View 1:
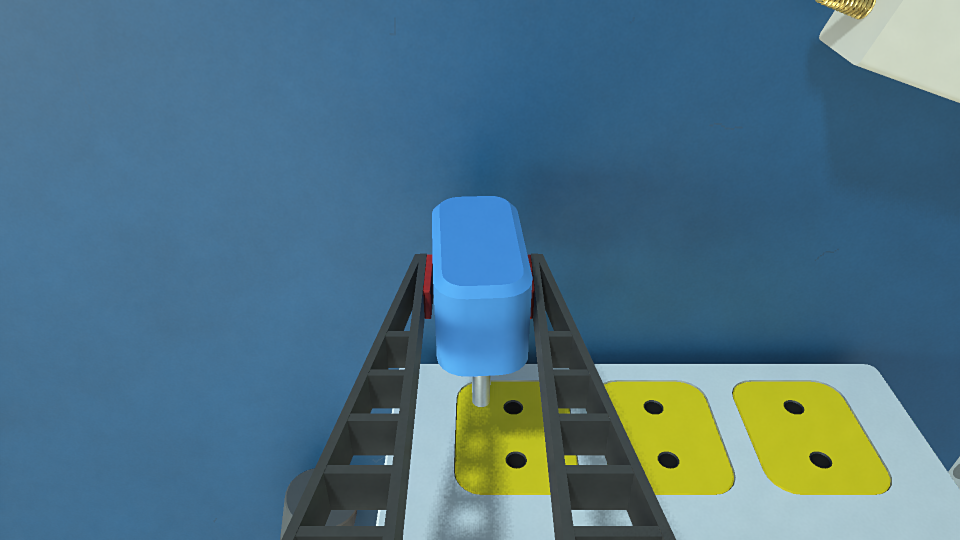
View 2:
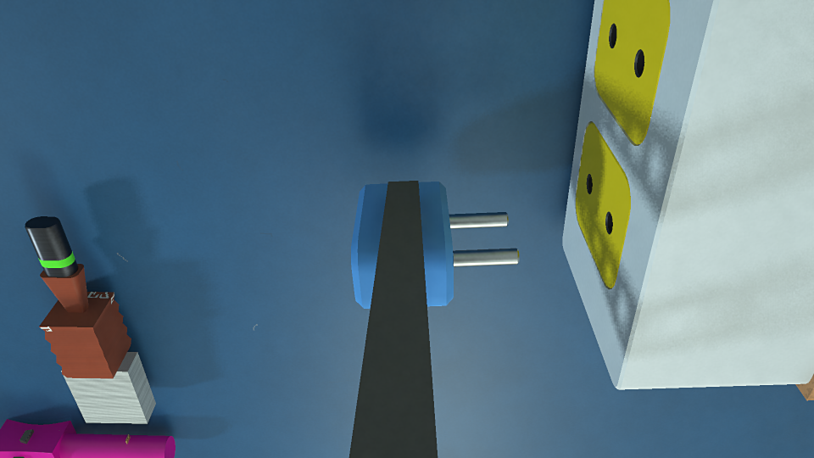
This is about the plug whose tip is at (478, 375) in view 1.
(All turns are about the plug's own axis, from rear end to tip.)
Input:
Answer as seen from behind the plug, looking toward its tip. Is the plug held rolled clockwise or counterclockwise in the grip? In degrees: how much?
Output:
4° counterclockwise

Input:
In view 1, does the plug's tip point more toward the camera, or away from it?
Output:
Away
